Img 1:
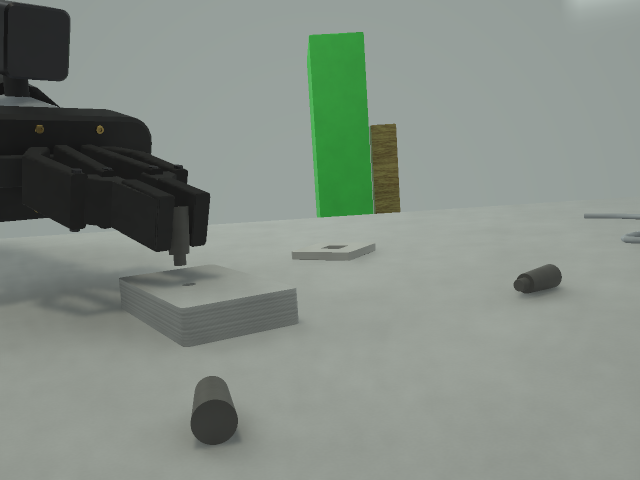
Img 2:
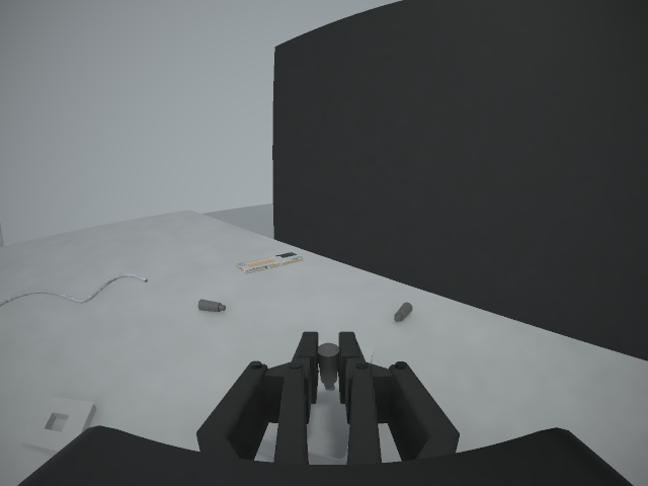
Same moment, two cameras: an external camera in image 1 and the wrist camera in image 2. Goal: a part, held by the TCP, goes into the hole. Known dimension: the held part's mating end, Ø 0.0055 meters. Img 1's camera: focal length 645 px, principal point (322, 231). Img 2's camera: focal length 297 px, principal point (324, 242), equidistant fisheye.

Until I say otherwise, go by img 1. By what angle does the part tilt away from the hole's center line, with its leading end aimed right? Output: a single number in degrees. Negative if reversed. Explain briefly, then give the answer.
Leading end at (180, 265)
20 mm back along its center line: (176, 221)
If it were straight, that would be at (176, 221)
The difference has a component of 0.4 px right
At about 2.27 px/mm, that's 0.4 / 2.27 = 0.2 mm
Its tail end leans asin(0.2 / 20) = 1° that way, so its leading end points left
Answer: -1
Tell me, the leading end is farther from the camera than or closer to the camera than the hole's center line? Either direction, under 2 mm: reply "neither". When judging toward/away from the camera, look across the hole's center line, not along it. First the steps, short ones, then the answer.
Img 1: leading end at (180, 265), hole at (188, 284)
Img 2: leading end at (329, 385), hole at (330, 387)
Let g be the gap along the axis, d the offset away from img 1's camera, and s the offset to the right in img 1
s ≈ -3.0 mm
In img 1 it looks 9.0 mm out along the axis: 0.98 g + 0.17 d = 9.0
In img 2 it looks 1.2 mm out along the axis: 0.72 g - 0.59 d + 0.37 s = 1.2
Solving: g = 8.1 mm, d = 6.0 mm
Answer: farther
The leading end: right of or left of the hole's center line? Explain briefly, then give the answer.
Leading end at (180, 265), hole at (188, 284)
Gap along the axis ≈ 8.1 mm
Pushed straight in, it lands at (181, 282)
Its miss has a component of 6.9 px left
Scale that way ≈ 2.27 px/mm
Offset = 6.9 / 2.27 = 3.0 mm
Answer: left
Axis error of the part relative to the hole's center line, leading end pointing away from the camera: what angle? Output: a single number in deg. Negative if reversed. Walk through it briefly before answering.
If it were straight, the part would be seen about 82° from end-on
It's seen about 85° from end-on
Its tail end leans 85 - 82 = 3° farther from the camera, so its leading end points closer to the camera
Answer: -3
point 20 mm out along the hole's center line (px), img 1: (185, 240)
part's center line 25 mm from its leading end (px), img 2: (328, 351)
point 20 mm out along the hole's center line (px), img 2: (331, 362)
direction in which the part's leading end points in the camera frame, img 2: [0.02, 0.95, 0.32]
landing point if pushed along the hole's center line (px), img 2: (328, 395)
